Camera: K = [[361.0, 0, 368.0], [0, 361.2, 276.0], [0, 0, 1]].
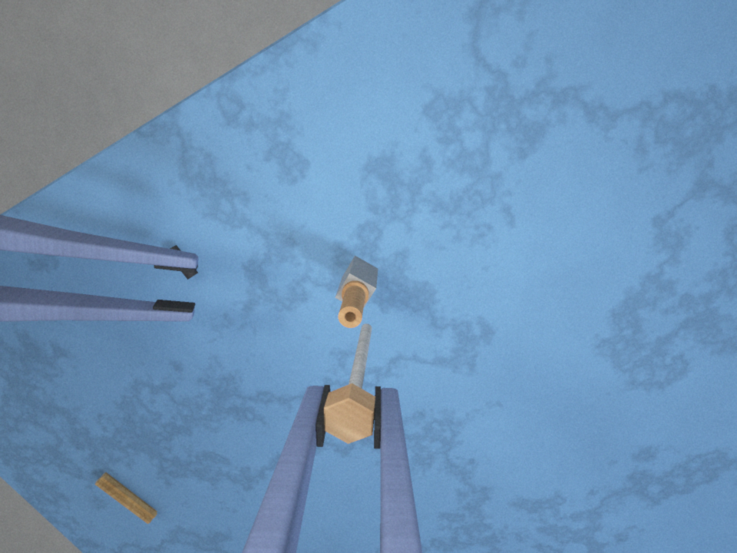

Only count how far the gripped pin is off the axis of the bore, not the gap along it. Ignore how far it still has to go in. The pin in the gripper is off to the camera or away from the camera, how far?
To the camera, 6 mm.

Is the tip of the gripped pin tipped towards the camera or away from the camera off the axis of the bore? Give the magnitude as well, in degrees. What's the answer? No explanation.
0.8° away

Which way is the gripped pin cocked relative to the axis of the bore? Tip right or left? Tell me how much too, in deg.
2.0° right

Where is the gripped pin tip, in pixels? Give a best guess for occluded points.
[366, 327]

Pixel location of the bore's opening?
[350, 317]

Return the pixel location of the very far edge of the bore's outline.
[349, 322]

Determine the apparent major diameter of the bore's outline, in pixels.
11

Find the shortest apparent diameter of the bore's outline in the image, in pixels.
10

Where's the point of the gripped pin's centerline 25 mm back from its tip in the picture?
[361, 354]

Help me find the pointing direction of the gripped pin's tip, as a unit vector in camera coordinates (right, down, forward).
[0.09, -0.33, 0.94]

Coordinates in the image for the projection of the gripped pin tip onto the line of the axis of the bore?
[346, 334]

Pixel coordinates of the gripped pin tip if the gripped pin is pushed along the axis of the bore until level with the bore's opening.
[368, 311]

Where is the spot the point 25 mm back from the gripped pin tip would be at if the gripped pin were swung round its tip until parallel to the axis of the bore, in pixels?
[363, 355]

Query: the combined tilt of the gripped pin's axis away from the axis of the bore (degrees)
2.1
